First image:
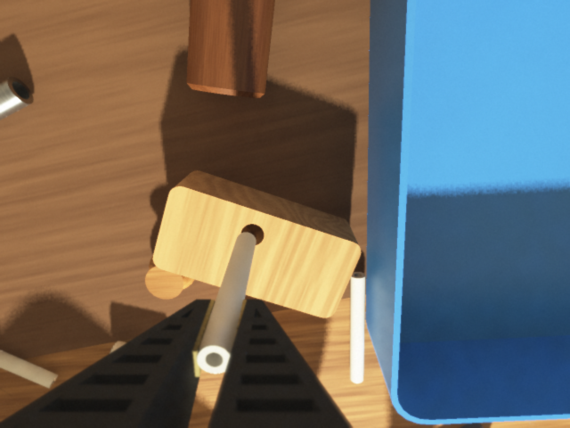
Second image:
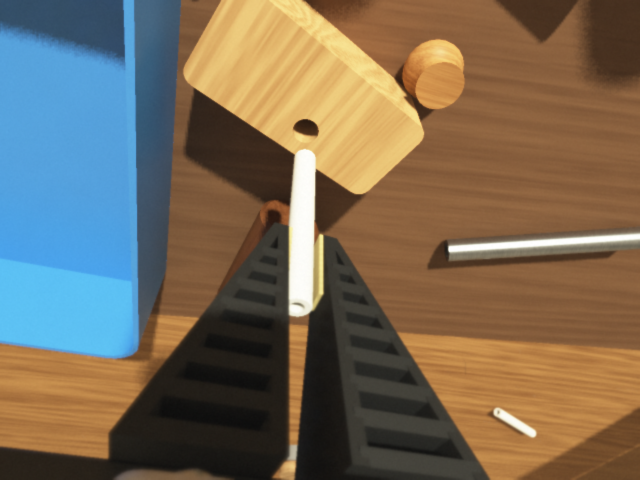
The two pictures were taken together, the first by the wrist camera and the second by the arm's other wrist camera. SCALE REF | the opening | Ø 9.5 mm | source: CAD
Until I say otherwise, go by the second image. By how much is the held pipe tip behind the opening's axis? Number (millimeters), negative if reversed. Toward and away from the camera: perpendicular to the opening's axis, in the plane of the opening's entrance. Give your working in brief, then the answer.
The second image: tip at (304, 158), opening at (305, 131)
The first image: tip at (246, 241), opening at (252, 234)
Let g be the gap along the axis, d the offset away from the second image's camera, and s the offset to the right in the second image
s ≈ 0.2 mm
In the second image it looks 9.3 mm out along the axis: 0.48 g + 0.87 d = 9.3
In the first image it looks 2.9 mm out along the axis: 0.38 g - 0.81 d + 0.45 s = 2.9
Solving: g = 13.9 mm, d = 3.0 mm
Final answer: 3.0

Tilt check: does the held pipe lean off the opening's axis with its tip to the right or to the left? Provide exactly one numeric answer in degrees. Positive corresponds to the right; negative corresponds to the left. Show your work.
Tip at (304, 158)
50 mm back along its center line: (299, 264)
If it were straight, that would be at (299, 264)
The difference has a component of 0.0 px to the left
At about 3.86 px/mm, that's 0.0 / 3.86 = 0.0 mm
Its rear end leans asin(0.0 / 50) = 0° that way
Final answer: 0
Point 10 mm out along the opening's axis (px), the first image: (250, 244)
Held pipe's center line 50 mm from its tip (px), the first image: (224, 320)
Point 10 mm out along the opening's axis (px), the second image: (304, 145)
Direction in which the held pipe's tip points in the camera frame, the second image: [0.00, -0.69, 0.73]
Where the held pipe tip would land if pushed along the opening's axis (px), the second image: (306, 138)
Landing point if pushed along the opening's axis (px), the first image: (249, 228)
